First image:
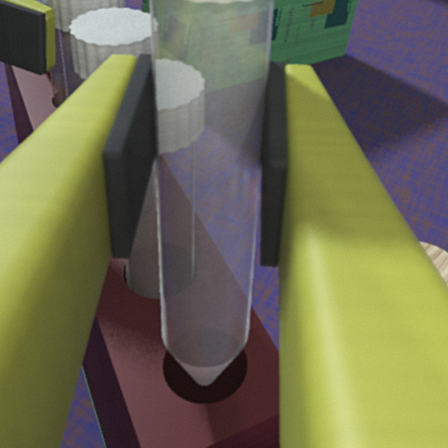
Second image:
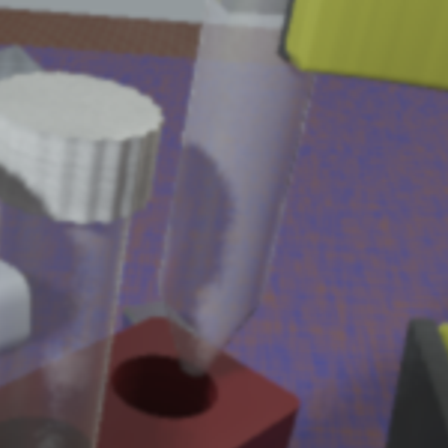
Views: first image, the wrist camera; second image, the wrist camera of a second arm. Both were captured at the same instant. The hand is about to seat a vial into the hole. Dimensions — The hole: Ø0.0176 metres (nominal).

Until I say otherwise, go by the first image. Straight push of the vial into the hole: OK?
Not yet. Shift the vial 0.48 cm further from the camera. Then push it straight in.
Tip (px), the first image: (204, 376)
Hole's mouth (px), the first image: (205, 363)
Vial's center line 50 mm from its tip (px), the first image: (208, 181)
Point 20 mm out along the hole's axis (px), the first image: (206, 298)
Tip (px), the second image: (194, 367)
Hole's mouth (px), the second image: (164, 385)
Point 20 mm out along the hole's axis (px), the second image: (185, 278)
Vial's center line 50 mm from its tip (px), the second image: (256, 67)
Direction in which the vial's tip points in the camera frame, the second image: [-0.16, 0.82, 0.55]
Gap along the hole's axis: 0.29 cm
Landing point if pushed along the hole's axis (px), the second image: (191, 382)
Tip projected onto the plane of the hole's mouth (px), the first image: (204, 385)

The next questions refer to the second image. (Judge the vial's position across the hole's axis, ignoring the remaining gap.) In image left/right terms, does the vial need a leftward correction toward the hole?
Yes

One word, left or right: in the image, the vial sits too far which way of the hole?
right
